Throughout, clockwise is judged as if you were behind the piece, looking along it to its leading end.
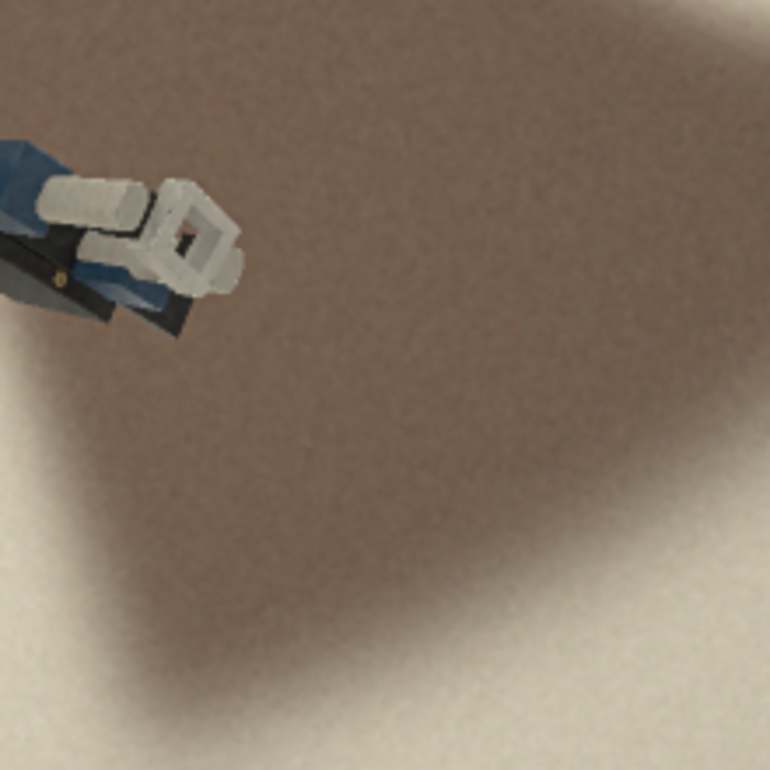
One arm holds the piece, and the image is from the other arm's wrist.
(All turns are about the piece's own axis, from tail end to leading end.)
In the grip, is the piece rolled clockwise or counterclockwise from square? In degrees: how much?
Counterclockwise, 8.5°
